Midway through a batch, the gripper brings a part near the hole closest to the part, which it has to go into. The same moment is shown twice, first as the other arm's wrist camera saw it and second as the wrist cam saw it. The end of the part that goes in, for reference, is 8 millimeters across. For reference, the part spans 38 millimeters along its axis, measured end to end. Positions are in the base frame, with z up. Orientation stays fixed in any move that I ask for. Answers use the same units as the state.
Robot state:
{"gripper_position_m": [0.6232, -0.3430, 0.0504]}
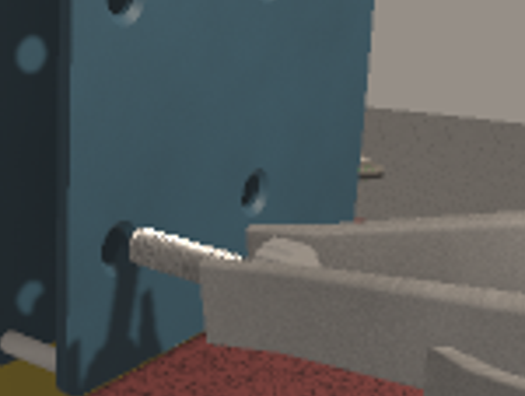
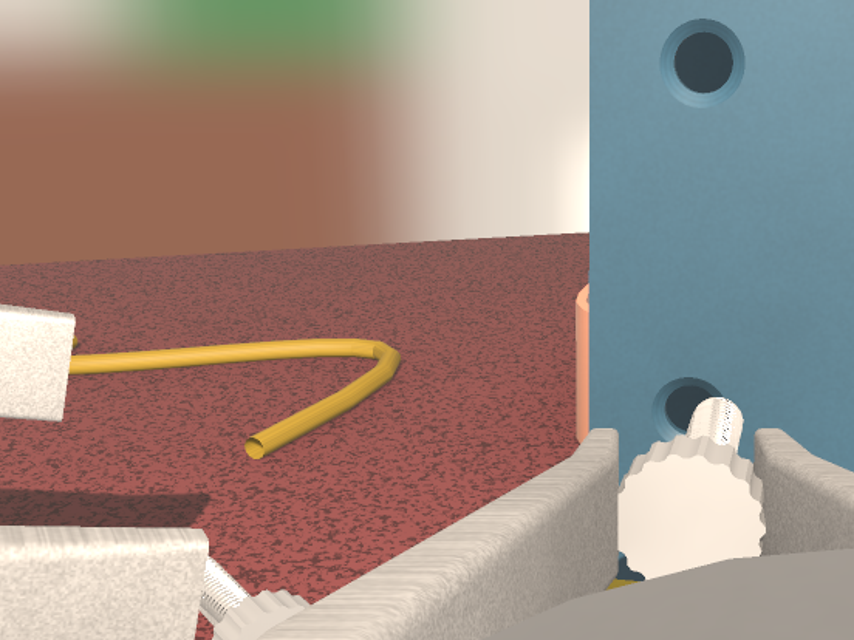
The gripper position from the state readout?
[0.6232, -0.3430, 0.0504]
